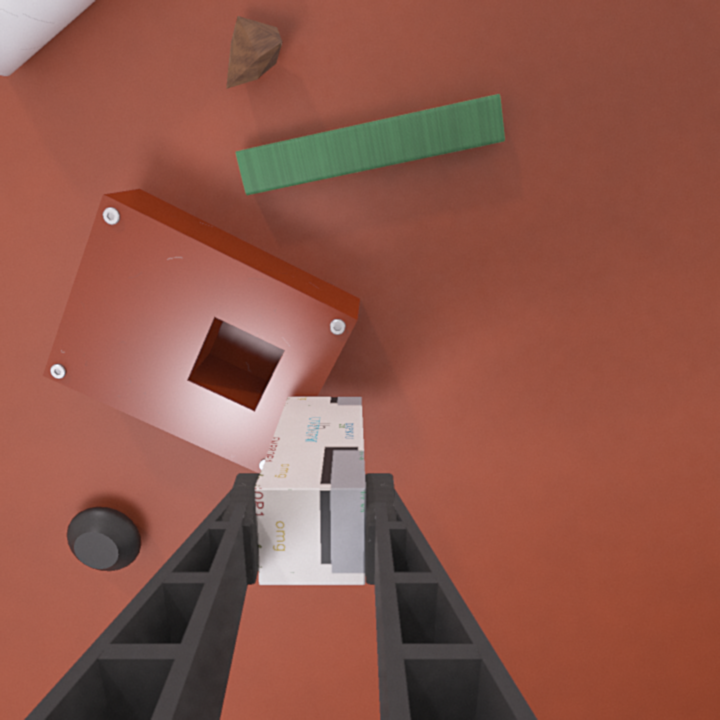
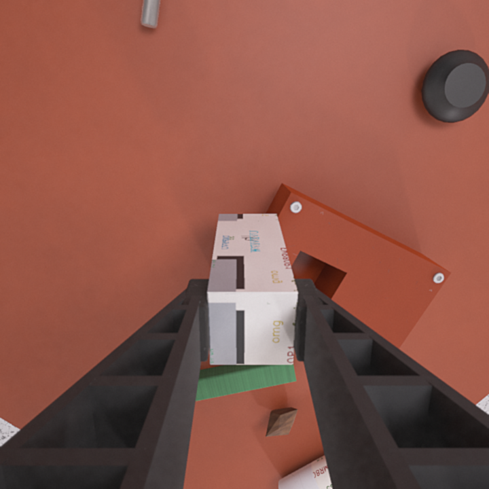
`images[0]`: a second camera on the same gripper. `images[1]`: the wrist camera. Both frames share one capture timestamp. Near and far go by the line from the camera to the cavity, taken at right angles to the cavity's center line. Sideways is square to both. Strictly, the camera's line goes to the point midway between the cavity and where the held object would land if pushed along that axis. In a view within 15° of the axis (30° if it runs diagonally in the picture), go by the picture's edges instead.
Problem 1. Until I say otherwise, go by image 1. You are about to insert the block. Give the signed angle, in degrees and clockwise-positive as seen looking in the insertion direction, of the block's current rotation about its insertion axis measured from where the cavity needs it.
-27°
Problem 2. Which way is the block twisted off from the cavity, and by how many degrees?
Counterclockwise, 27°
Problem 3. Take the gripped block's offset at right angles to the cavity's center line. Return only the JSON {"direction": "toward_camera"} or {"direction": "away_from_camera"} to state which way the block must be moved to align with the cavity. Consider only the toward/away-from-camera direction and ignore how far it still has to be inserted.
{"direction": "toward_camera"}
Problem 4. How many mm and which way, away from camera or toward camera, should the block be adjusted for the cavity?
11.5 mm toward the camera.
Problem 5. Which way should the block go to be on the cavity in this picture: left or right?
left
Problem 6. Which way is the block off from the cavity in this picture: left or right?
right
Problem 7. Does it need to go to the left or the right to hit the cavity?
left
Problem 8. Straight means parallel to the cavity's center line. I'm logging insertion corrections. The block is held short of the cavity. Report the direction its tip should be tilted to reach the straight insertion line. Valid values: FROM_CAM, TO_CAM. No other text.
TO_CAM
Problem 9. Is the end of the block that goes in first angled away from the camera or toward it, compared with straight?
away
